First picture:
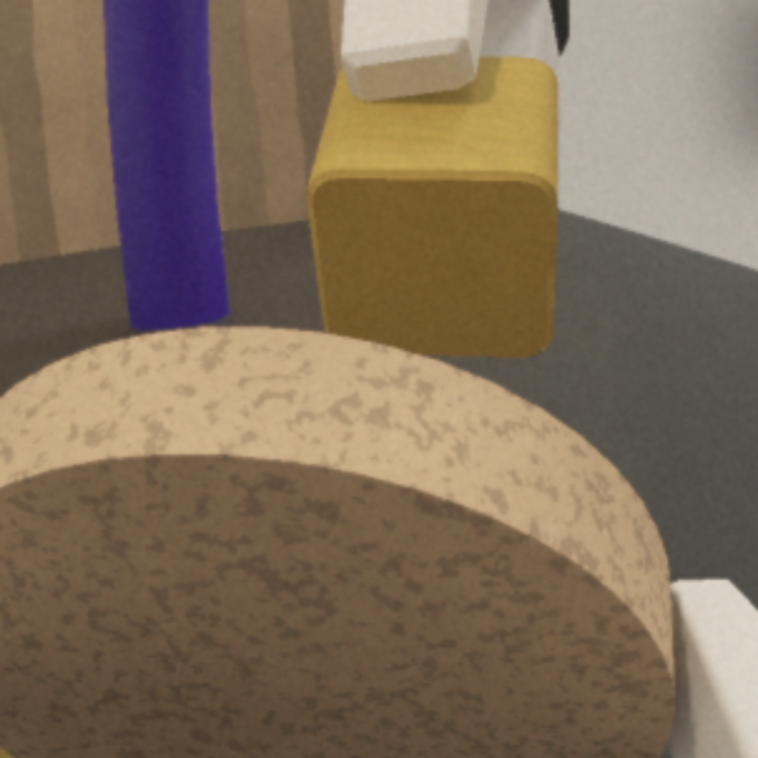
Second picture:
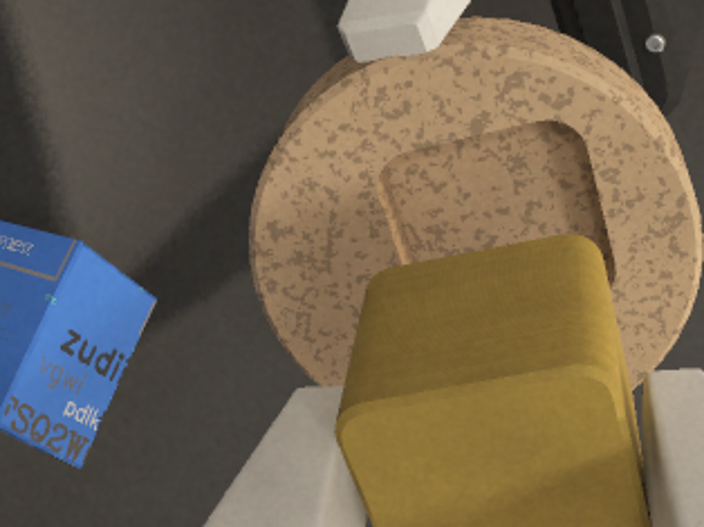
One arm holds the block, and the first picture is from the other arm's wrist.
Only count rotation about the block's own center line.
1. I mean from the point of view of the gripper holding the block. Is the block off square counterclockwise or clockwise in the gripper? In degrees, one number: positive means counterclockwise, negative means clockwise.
10

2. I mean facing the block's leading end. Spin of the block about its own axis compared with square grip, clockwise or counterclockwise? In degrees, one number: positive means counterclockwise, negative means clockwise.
-10

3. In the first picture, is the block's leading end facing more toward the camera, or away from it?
toward

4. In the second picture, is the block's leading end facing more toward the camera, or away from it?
away

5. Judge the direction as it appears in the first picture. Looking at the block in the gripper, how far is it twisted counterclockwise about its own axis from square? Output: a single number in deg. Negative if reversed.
-10
